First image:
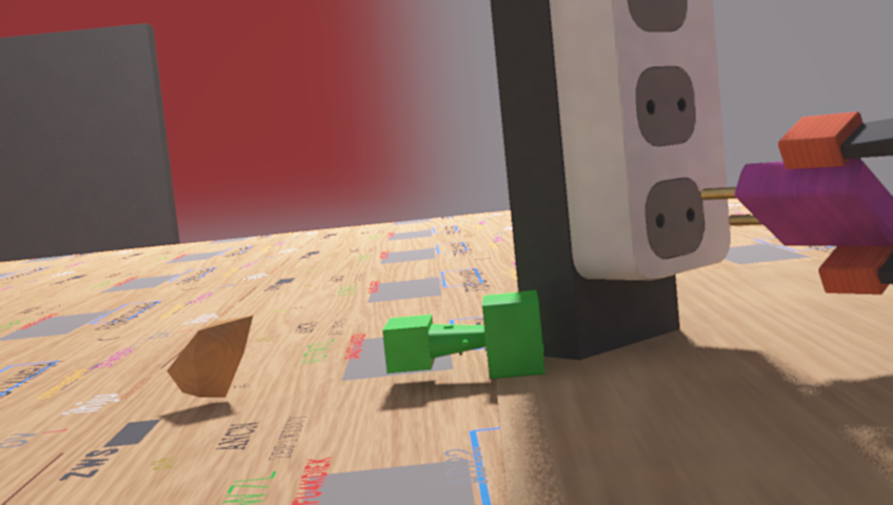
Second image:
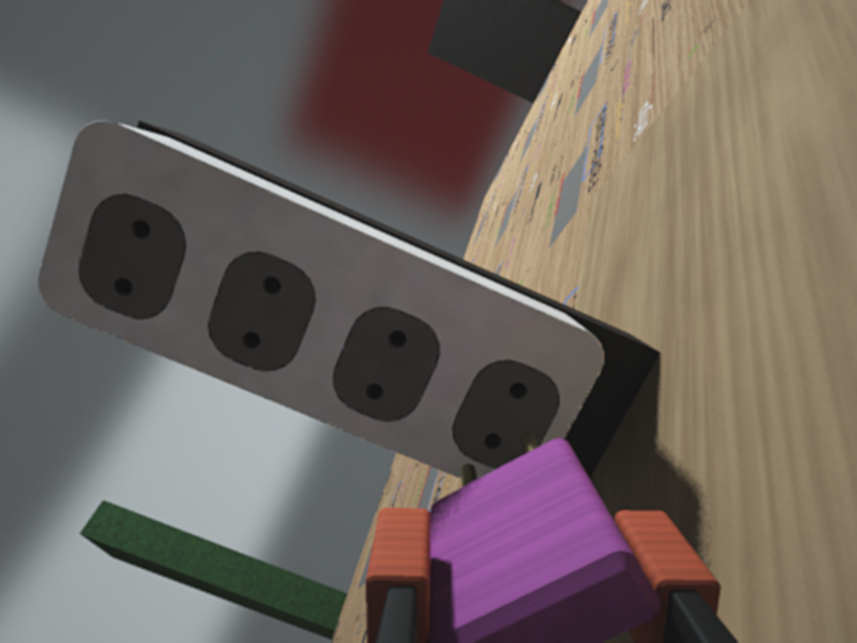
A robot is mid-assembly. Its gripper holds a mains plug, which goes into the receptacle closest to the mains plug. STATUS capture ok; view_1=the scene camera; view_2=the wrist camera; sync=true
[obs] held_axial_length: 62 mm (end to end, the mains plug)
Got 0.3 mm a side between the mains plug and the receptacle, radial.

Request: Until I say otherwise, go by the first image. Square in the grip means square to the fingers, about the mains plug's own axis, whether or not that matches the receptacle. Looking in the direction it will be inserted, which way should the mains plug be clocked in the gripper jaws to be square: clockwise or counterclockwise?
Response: Clockwise
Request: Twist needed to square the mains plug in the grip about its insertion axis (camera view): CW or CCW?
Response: CW
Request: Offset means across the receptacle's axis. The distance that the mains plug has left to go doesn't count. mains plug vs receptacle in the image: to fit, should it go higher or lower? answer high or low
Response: low
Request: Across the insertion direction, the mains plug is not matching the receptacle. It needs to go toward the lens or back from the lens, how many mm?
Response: Back from the lens, 5 mm.
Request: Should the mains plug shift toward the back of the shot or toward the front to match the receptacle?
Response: Toward the back
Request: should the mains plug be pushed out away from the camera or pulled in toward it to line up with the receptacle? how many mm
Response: pushed out away from the camera, 5 mm
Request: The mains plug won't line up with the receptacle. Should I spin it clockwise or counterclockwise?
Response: Spin it 35.6° counterclockwise.
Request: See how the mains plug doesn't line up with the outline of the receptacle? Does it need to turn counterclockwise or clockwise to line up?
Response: counterclockwise
